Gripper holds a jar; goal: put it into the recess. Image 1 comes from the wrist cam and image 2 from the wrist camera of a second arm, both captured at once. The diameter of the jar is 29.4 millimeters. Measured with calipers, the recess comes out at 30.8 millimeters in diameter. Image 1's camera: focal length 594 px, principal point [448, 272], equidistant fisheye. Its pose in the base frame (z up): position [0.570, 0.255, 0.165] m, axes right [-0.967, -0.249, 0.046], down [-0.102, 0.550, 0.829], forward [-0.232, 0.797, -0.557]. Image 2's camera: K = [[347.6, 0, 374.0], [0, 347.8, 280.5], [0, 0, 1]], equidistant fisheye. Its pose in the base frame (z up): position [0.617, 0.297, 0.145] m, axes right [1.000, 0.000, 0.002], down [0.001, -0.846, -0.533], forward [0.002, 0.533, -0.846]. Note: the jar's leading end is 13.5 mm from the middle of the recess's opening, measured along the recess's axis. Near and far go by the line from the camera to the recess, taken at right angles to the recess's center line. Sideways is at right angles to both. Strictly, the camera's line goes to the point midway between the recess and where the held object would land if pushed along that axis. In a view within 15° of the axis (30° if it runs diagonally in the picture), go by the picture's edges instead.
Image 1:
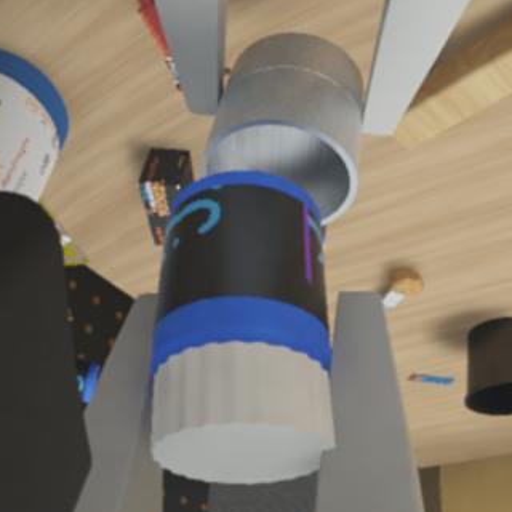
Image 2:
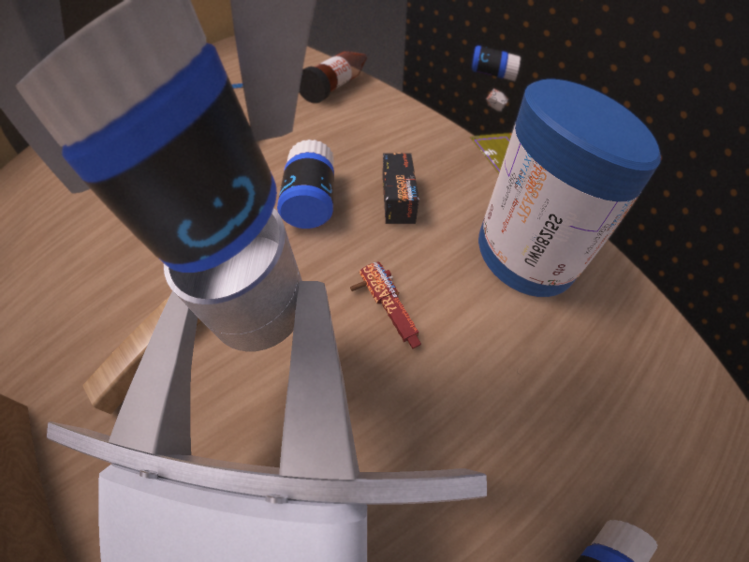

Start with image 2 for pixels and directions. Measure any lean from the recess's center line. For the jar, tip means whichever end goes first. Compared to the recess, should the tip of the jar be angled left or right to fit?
Left.
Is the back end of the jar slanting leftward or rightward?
It slants leftward.
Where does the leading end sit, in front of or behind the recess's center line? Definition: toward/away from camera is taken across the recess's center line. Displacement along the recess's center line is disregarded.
in front
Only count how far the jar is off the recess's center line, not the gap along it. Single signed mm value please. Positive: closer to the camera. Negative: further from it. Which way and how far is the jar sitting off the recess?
5
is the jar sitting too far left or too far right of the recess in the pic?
too far right
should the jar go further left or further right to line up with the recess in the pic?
further left
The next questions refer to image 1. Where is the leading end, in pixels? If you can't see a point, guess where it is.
[244, 218]
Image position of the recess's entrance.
[277, 180]
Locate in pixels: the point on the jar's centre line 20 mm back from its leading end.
[241, 307]
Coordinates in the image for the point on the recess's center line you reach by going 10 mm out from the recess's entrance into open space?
[271, 217]
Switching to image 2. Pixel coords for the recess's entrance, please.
[221, 244]
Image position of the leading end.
[216, 217]
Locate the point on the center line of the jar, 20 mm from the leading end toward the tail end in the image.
[168, 148]
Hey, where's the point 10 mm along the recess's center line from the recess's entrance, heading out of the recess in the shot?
[206, 218]
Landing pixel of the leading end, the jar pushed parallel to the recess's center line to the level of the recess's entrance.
[235, 254]
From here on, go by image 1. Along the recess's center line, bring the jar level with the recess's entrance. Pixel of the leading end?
[255, 168]
